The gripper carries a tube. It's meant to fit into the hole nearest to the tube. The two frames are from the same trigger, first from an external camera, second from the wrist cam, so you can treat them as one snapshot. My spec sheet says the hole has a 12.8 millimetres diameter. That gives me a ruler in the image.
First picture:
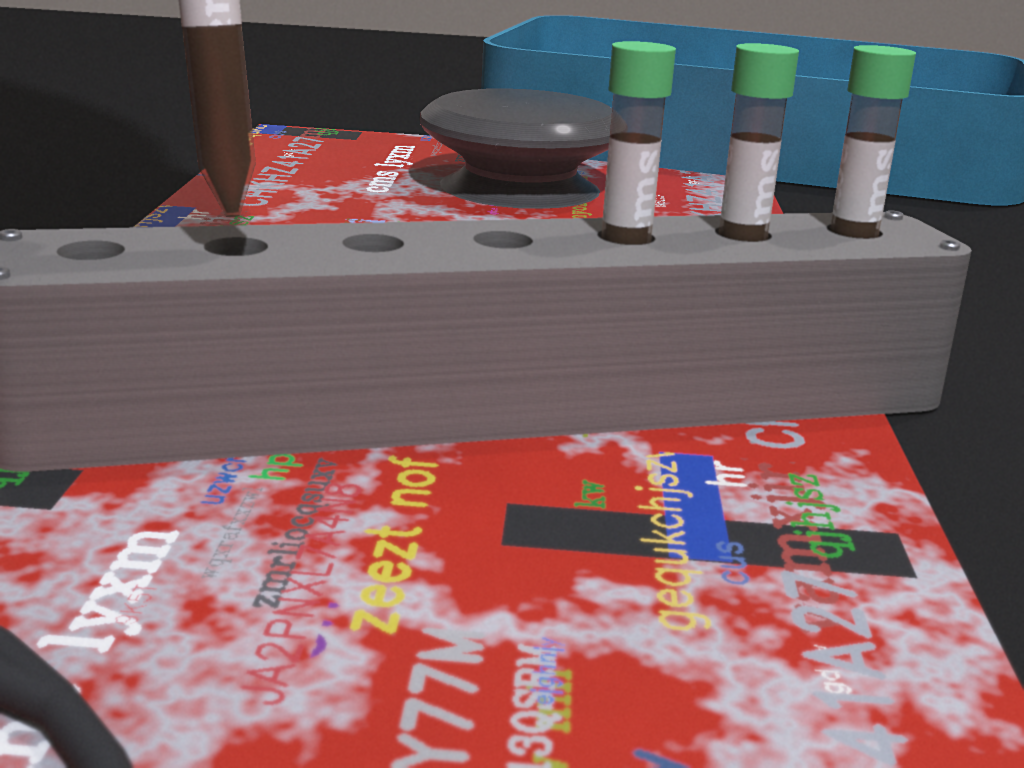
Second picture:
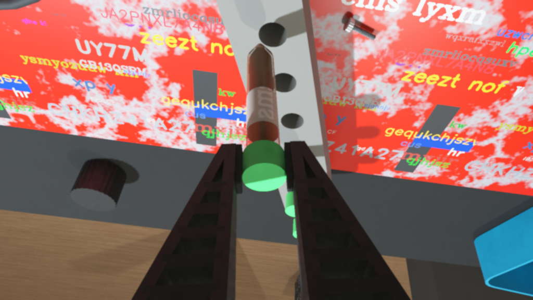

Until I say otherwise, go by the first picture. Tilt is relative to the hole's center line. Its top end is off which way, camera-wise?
Away from the camera.
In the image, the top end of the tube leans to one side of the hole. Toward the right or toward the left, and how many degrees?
Toward the left, 4°
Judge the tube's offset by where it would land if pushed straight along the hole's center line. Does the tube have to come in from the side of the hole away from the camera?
No
